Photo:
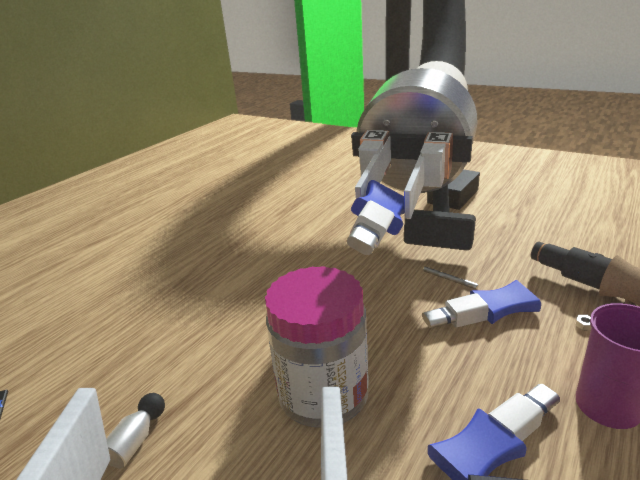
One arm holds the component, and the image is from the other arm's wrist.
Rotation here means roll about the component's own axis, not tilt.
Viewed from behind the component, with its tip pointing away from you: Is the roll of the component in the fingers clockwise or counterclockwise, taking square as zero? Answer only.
Counterclockwise
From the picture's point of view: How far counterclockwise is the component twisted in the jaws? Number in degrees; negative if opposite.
-26.3
